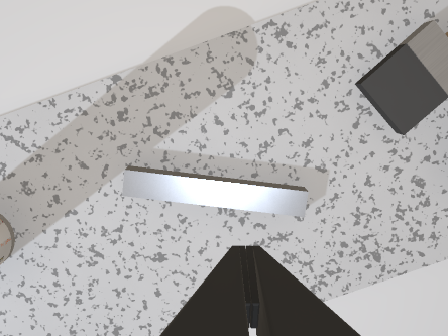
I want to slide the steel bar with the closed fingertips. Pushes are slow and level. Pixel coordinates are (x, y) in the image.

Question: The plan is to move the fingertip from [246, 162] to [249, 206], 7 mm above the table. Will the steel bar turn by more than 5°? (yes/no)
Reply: yes
